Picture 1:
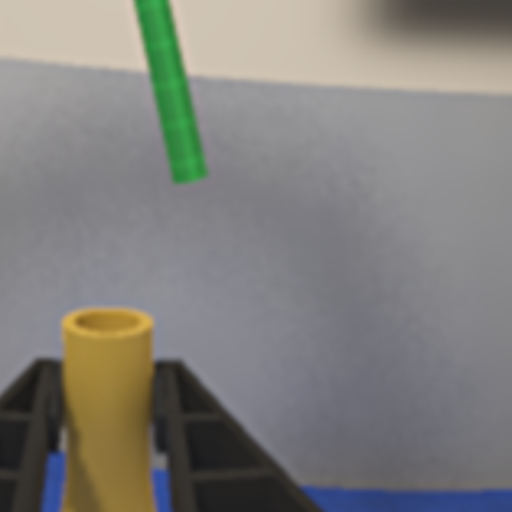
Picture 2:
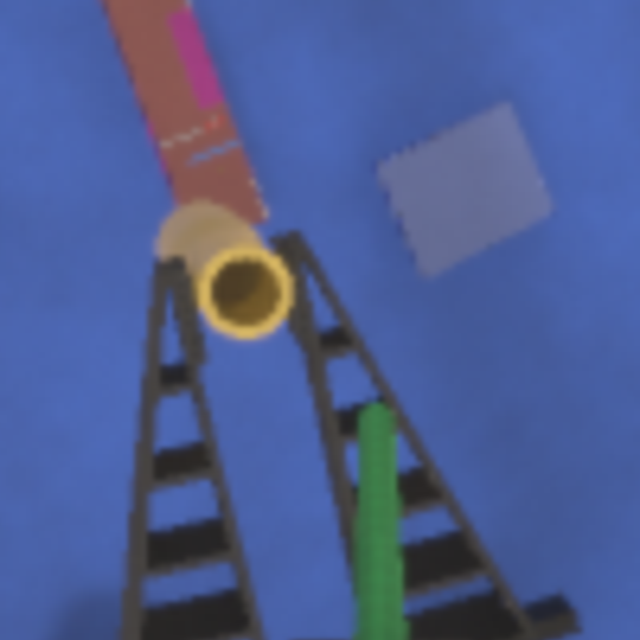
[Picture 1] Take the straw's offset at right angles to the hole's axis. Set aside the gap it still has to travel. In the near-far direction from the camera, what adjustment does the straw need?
Move it farther from the camera.
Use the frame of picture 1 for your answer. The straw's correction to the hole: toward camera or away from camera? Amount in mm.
Away from camera, 20.0 mm.
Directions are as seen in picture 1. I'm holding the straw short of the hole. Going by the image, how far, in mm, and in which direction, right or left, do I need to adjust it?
13.7 mm, left
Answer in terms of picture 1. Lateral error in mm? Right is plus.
13.7 mm
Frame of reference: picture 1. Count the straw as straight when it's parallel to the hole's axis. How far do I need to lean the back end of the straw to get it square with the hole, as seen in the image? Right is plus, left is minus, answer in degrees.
12°
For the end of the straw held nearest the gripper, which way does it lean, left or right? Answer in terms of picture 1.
left
